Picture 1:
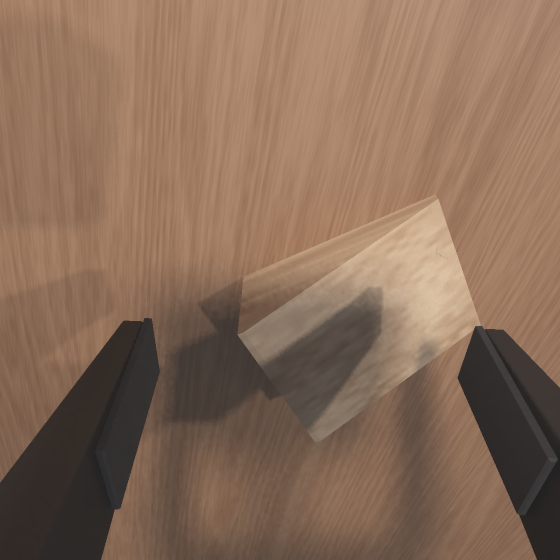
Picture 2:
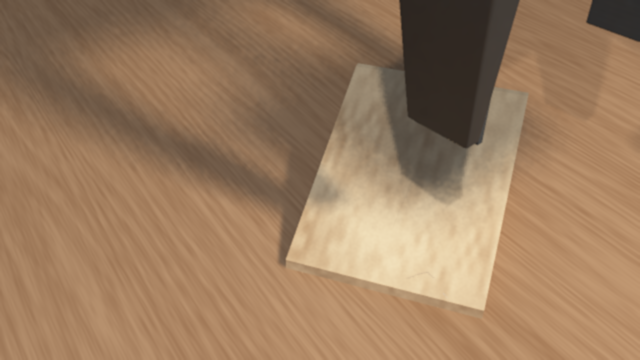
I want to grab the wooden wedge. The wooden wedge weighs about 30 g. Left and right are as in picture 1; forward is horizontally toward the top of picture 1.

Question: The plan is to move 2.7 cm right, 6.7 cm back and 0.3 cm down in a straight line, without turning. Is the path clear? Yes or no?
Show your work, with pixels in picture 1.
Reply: Path of the gripper's tip: [312, 348] to [391, 506]
Height above the table: 4.5 cm to 4.3 cm
Nothing is in the way.
Answer: Yes
